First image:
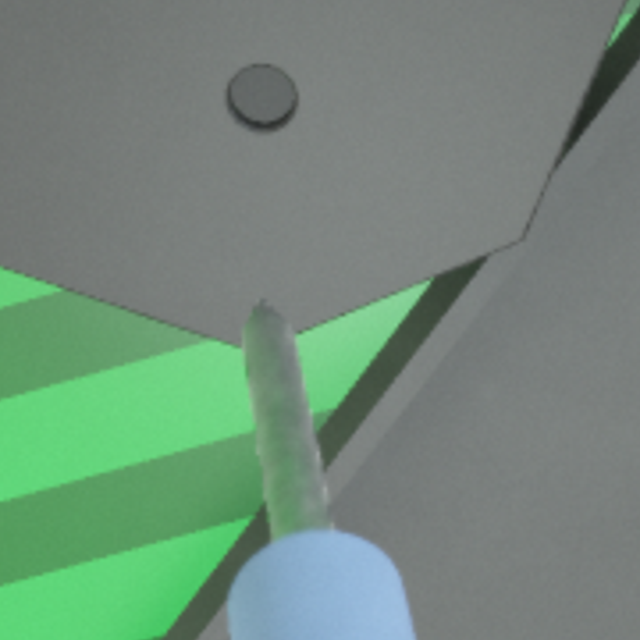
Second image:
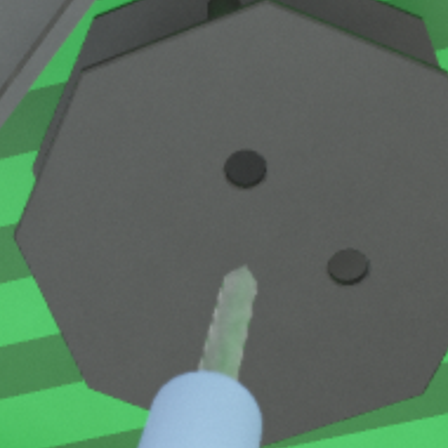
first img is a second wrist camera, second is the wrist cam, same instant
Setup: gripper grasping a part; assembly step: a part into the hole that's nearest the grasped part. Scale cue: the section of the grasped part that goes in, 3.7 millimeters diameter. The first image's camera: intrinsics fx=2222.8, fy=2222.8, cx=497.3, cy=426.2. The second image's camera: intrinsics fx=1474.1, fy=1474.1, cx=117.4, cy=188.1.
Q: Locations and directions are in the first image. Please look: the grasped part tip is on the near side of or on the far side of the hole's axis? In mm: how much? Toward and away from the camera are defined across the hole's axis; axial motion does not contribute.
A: far side, 3 mm
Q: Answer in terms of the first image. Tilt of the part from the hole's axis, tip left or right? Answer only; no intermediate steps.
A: left
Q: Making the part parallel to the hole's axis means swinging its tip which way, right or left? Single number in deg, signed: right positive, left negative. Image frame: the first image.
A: 7.5
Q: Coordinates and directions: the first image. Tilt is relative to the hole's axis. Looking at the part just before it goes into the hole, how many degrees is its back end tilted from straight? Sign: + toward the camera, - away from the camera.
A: -3.0°
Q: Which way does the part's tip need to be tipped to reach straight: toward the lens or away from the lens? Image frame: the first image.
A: Away from the lens, by 3.0°.
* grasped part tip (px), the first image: [261, 301]
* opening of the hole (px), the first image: [262, 98]
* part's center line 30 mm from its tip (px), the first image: [304, 538]
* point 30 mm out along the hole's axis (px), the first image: [244, 233]
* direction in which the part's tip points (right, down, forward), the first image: [-0.17, -0.51, 0.84]
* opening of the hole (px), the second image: [245, 170]
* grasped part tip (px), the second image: [244, 267]
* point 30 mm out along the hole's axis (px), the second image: [253, 270]
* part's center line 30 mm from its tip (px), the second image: [214, 388]
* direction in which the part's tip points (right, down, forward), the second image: [0.17, -0.32, 0.93]
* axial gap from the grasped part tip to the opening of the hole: 35 mm
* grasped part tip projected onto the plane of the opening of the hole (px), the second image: [236, 149]
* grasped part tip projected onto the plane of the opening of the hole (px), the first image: [279, 133]
